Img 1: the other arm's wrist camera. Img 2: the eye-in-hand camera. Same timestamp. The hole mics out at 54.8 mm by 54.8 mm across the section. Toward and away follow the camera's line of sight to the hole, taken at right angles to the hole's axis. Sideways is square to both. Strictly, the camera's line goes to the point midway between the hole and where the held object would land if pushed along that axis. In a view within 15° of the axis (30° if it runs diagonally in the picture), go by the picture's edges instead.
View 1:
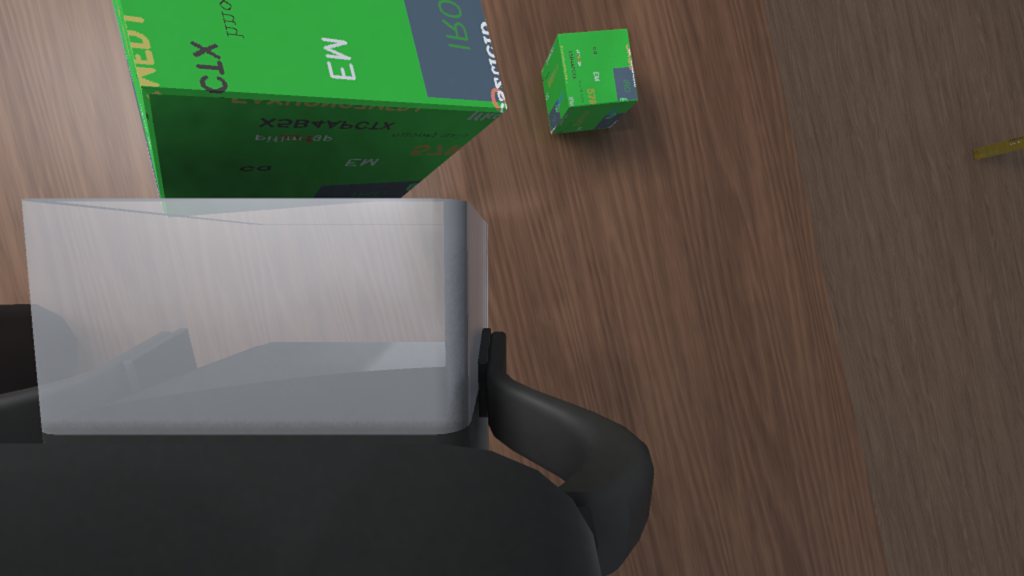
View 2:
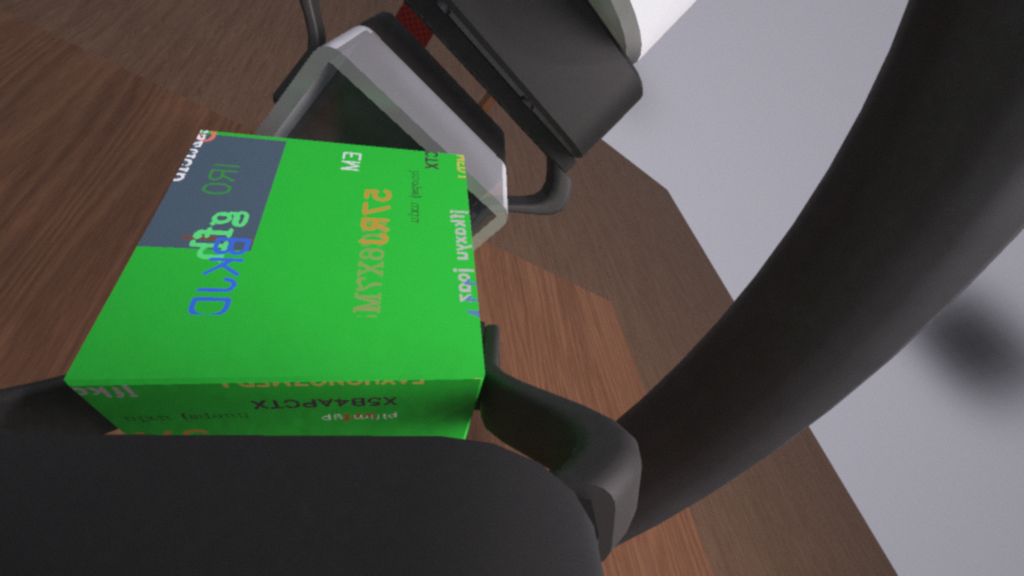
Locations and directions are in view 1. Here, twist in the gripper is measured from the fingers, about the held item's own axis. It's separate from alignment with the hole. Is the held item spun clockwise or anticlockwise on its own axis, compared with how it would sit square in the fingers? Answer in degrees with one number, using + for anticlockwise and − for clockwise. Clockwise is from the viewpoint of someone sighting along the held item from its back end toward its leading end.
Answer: -11

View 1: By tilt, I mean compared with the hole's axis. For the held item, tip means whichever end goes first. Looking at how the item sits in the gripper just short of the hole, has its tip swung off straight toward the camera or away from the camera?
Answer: Its tip has swung 10° toward the camera.

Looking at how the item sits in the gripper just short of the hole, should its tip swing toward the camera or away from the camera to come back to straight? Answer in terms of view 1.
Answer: Its tip should swing 10° away from the camera.

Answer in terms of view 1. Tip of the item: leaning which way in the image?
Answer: Right
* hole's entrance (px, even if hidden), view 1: (327, 216)
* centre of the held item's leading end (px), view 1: (325, 168)
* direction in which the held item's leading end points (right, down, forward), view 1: [0.24, 0.97, -0.01]
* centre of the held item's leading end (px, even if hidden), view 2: (350, 231)
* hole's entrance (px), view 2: (358, 213)
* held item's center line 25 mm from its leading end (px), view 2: (339, 307)
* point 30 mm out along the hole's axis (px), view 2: (326, 276)
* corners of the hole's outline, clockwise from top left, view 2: (329, 61), (497, 216), (378, 318), (216, 211)
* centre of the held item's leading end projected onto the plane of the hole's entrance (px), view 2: (358, 214)
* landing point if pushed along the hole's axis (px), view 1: (326, 216)
